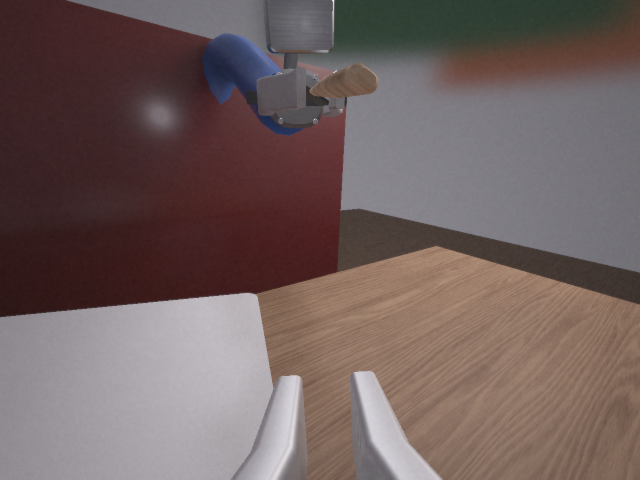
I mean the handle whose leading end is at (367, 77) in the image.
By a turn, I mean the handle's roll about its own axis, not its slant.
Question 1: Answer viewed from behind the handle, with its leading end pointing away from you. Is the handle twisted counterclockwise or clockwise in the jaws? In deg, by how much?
Counterclockwise, 28.8°

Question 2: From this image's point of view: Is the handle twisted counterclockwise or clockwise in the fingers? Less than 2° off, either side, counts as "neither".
Clockwise
